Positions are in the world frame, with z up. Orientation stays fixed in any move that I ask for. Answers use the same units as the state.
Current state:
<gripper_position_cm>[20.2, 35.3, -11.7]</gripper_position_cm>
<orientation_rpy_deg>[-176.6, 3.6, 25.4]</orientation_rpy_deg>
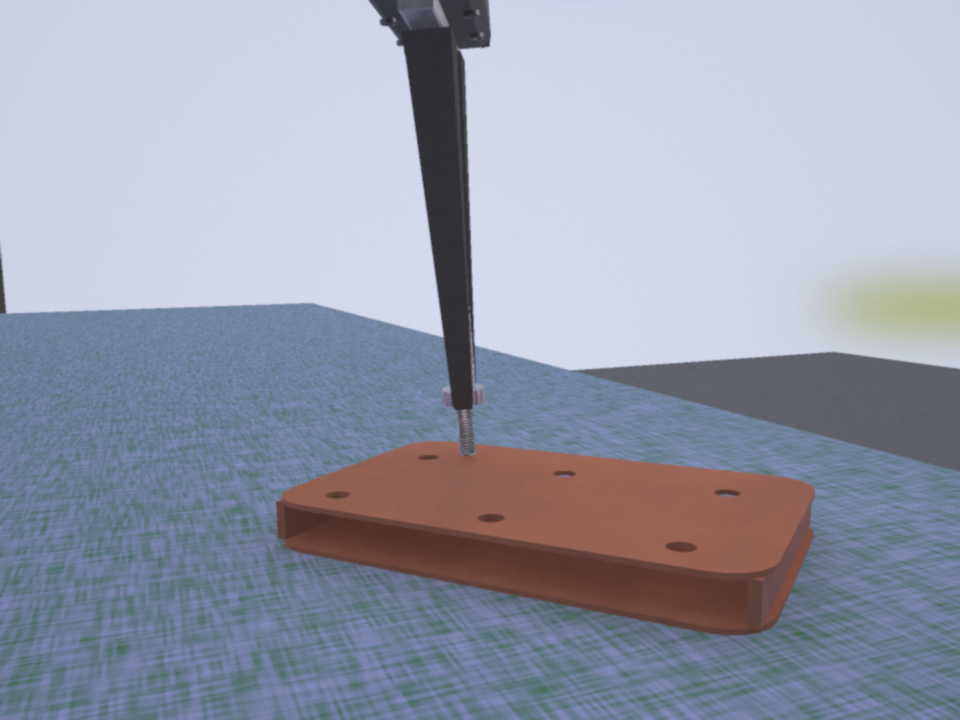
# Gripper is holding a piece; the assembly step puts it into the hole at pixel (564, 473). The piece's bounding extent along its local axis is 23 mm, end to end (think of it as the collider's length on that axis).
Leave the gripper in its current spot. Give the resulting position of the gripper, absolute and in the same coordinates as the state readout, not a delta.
[20.2, 35.3, -11.7]

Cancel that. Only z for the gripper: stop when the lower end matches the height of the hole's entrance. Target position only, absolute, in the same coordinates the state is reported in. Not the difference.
[20.2, 35.3, -11.9]
